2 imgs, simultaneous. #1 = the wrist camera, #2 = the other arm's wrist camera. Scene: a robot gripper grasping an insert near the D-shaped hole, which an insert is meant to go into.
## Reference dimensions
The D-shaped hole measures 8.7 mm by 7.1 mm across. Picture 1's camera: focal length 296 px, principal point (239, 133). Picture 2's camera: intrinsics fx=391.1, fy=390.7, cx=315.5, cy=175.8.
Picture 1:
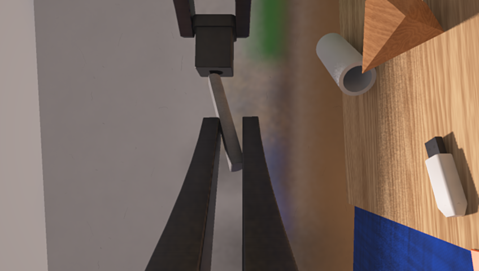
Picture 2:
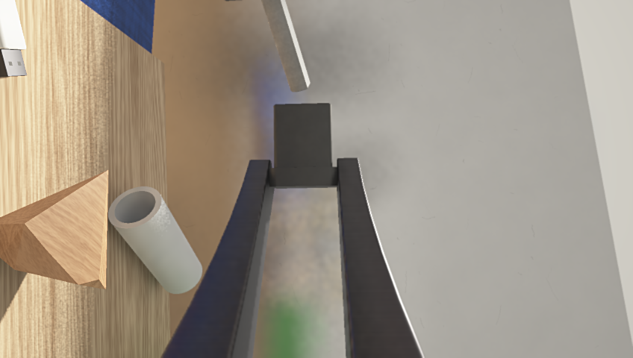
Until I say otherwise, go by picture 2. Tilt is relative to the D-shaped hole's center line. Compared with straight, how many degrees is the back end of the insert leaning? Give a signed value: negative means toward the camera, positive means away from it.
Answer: -29°
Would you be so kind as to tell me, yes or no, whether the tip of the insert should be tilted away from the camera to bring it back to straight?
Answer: No
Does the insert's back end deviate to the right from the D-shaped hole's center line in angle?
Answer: No
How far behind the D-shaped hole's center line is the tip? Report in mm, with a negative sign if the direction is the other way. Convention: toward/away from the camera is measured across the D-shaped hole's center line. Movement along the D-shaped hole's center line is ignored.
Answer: -7.4
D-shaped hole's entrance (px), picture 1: (215, 72)
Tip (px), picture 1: (212, 78)
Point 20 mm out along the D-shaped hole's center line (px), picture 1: (214, 111)
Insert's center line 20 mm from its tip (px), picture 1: (221, 110)
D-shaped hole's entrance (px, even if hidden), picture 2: (303, 109)
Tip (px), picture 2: (302, 88)
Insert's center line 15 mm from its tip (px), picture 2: (287, 40)
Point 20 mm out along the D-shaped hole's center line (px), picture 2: (302, 50)
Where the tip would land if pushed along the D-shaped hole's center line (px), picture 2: (302, 104)
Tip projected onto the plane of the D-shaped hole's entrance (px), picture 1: (213, 68)
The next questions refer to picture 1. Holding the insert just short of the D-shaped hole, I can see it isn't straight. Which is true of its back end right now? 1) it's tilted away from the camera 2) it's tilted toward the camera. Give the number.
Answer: 2
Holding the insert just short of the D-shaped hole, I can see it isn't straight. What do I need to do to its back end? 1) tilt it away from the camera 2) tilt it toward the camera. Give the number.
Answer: 1
